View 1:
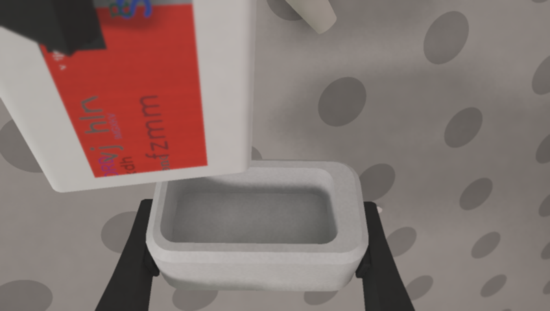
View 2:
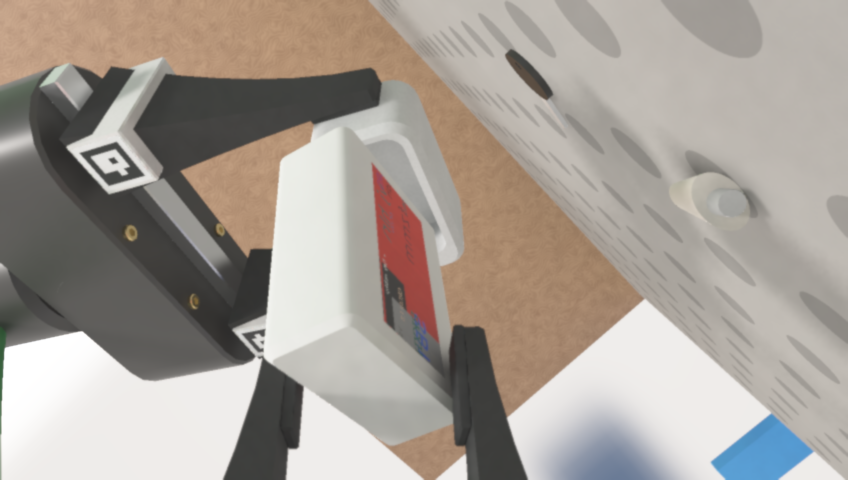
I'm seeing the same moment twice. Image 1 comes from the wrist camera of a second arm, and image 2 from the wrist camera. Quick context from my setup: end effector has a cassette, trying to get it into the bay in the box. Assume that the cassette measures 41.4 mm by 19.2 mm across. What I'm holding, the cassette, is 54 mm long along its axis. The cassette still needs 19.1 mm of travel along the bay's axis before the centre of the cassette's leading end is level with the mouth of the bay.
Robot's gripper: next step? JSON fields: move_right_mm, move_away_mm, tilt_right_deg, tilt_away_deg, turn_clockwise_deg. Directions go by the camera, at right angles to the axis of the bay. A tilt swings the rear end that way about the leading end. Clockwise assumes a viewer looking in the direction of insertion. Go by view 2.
{"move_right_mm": 7.0, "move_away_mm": 20.0, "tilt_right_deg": -5, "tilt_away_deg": 0, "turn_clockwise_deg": 11}
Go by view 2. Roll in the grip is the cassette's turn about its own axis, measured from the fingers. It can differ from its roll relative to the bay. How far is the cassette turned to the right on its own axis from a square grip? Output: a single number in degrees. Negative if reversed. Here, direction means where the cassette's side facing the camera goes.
-32
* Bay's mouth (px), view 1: (250, 202)
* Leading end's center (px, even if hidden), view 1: (156, 152)
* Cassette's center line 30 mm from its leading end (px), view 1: (129, 38)
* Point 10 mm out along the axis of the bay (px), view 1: (249, 182)
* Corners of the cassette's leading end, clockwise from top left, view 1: (70, 135), (235, 120), (245, 170), (60, 191)
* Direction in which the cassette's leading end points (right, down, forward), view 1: [-0.06, 0.66, 0.75]
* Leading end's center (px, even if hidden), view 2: (362, 197)
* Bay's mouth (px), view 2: (388, 207)
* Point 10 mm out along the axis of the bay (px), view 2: (387, 232)
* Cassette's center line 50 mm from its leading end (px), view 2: (372, 374)
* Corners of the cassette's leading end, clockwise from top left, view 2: (284, 159), (344, 126), (429, 229), (376, 255)
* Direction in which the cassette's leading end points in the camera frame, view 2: [-0.10, -0.70, 0.71]
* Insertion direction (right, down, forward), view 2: [-0.01, -0.70, 0.72]
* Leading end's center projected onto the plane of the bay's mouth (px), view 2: (366, 149)
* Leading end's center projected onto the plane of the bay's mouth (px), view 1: (170, 195)
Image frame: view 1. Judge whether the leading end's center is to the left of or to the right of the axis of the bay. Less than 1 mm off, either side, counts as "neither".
Left
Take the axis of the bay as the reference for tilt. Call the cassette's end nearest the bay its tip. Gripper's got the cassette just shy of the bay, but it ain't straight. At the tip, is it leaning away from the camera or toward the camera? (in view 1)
Toward
